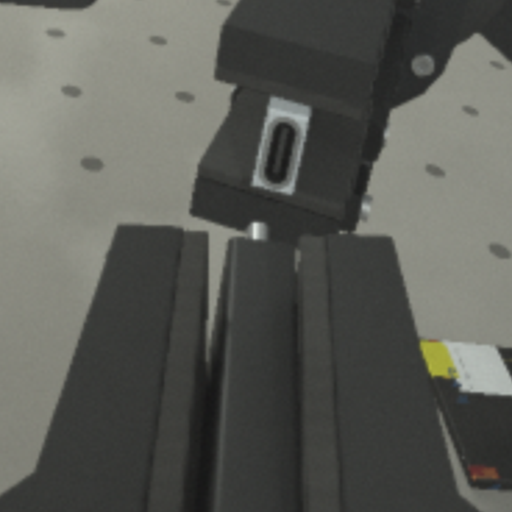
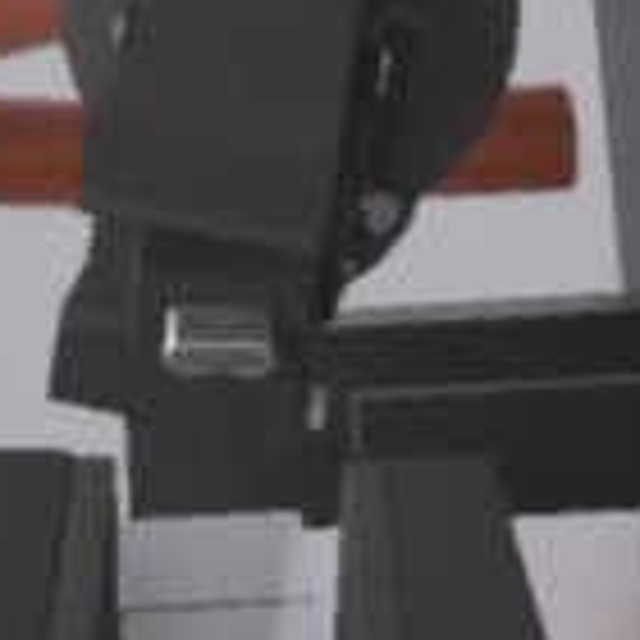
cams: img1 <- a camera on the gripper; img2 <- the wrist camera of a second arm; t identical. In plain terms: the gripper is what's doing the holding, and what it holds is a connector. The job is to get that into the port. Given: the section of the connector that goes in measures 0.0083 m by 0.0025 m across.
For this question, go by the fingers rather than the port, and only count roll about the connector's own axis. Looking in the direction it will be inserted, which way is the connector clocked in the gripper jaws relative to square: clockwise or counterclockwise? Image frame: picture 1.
Clockwise

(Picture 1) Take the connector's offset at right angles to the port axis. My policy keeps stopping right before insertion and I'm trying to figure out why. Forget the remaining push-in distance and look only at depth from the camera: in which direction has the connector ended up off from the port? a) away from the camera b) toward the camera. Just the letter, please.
a

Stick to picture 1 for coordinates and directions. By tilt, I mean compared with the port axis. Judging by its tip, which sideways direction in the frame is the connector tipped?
Left

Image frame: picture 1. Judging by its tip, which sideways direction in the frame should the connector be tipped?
Right

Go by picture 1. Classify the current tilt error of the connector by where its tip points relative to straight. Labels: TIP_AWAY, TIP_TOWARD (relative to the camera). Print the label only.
TIP_TOWARD
